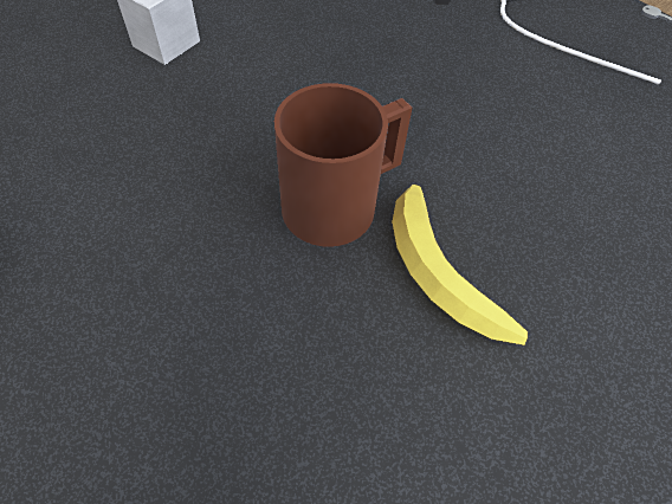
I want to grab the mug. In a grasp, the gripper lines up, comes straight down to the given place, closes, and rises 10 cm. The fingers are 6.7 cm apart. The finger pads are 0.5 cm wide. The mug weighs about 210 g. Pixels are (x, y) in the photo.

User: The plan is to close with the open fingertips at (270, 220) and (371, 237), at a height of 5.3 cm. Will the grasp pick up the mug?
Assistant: No
